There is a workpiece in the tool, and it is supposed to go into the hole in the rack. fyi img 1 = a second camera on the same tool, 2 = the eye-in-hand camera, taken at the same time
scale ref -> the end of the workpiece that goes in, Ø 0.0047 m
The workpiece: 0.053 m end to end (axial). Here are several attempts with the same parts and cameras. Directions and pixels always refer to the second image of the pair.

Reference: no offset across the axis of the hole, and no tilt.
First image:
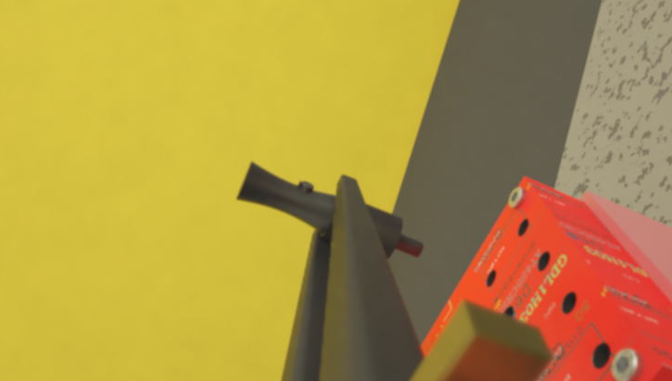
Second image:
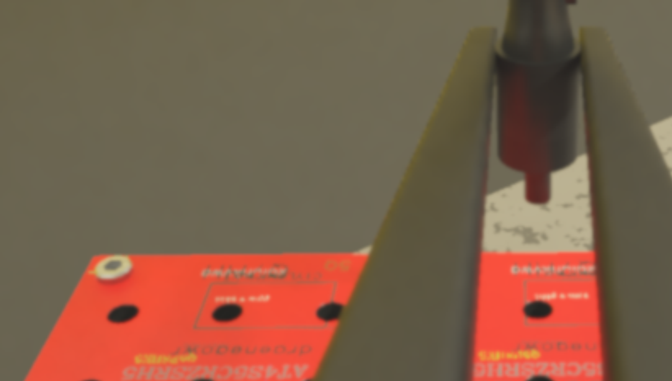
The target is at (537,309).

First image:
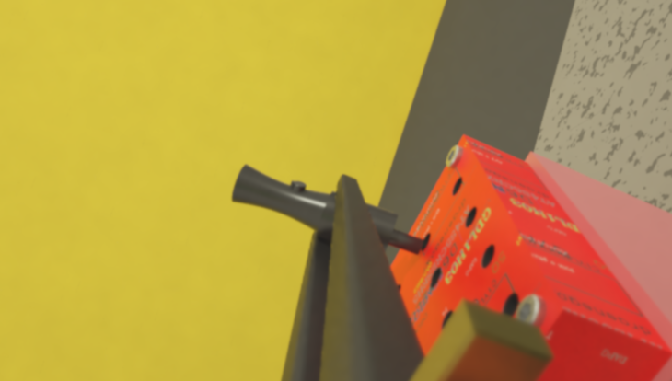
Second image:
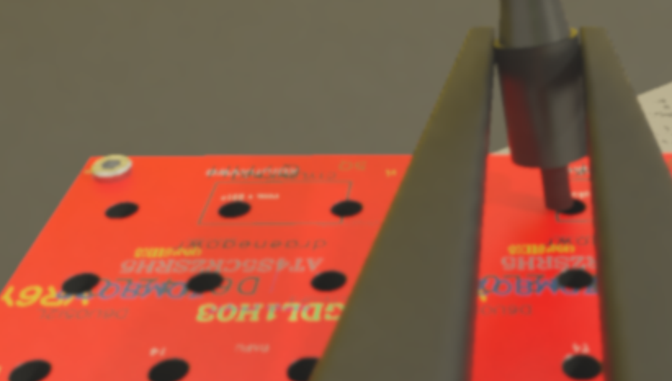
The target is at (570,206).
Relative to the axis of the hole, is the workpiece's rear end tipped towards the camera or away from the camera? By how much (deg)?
away, 12 deg
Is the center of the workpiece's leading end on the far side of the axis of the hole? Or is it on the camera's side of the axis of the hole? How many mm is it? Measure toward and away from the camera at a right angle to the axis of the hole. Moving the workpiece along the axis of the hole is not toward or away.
camera's side, 0.8 mm
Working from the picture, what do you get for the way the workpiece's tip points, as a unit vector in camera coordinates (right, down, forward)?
[0.14, 0.97, 0.22]

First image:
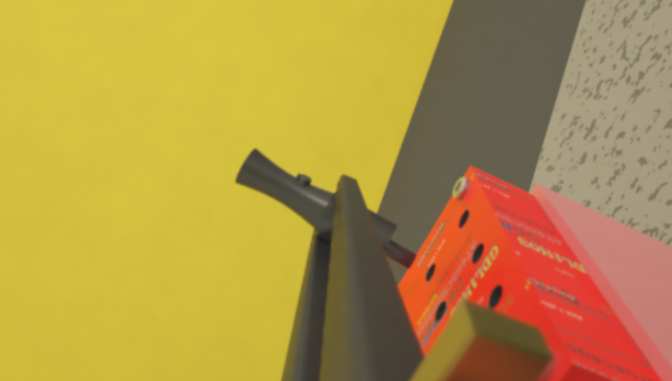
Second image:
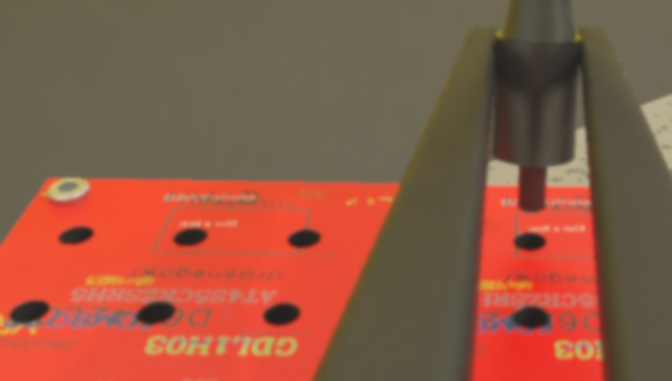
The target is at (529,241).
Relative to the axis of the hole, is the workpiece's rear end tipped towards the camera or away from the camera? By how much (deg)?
away, 14 deg
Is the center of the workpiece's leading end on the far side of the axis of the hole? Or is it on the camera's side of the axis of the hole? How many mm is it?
far side, 1.6 mm
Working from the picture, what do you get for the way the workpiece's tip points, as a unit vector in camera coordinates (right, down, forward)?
[-0.04, 0.98, 0.18]

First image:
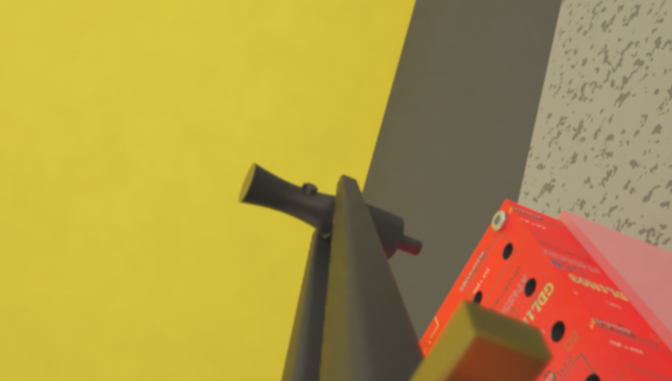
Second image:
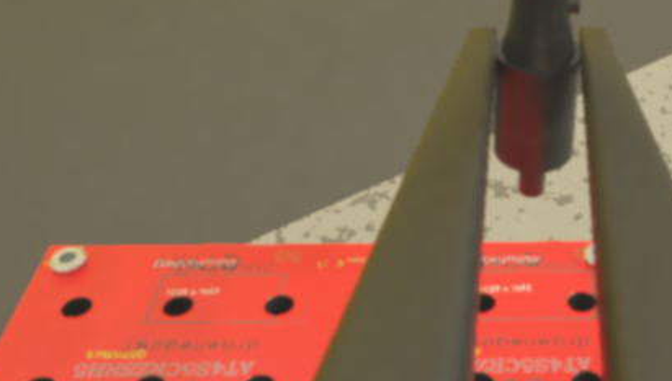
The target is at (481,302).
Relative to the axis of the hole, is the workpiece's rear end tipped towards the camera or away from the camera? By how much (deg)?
towards, 2 deg
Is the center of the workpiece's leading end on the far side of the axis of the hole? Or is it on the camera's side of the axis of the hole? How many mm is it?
far side, 0.2 mm
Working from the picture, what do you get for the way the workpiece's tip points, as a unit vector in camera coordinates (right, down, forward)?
[-0.04, 0.85, 0.53]

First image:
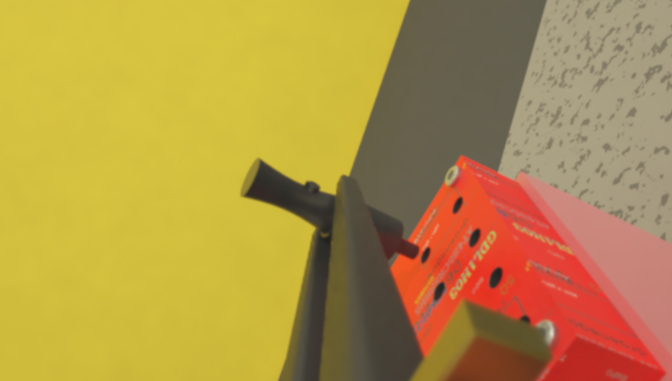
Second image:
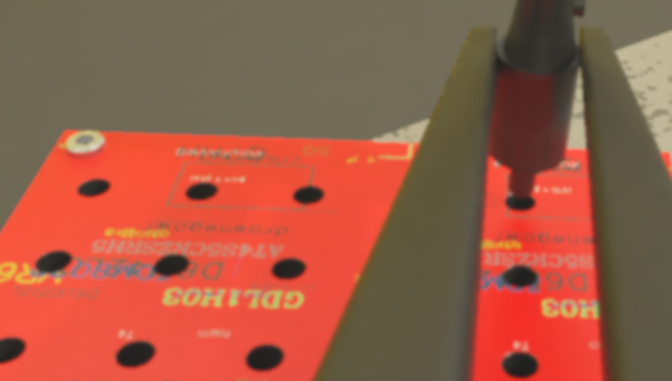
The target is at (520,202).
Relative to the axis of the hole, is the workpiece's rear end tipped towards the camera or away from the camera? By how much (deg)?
towards, 4 deg
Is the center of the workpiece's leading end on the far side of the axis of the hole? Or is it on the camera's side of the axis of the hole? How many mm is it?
camera's side, 1.2 mm
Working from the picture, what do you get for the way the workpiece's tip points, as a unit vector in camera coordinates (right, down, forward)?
[-0.11, 0.84, 0.53]

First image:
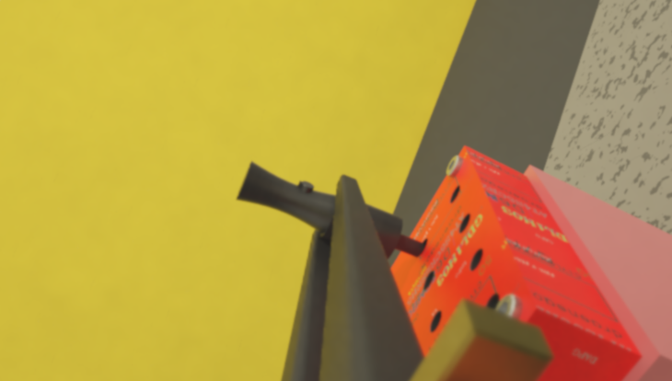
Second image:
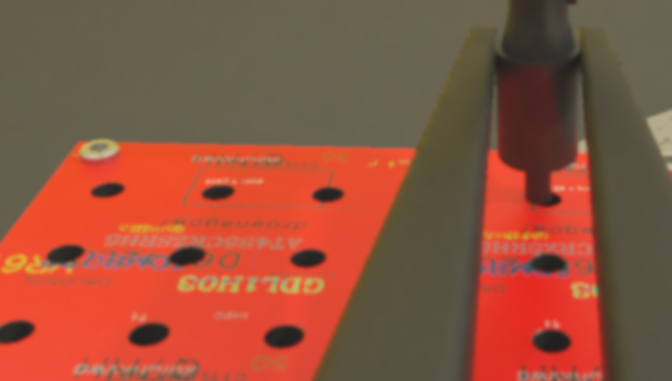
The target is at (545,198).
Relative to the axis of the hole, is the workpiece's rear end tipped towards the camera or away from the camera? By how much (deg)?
towards, 4 deg
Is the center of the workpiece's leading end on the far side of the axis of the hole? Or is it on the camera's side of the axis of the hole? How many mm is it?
camera's side, 0.2 mm
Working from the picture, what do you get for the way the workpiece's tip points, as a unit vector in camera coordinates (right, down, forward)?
[0.00, 0.90, 0.43]
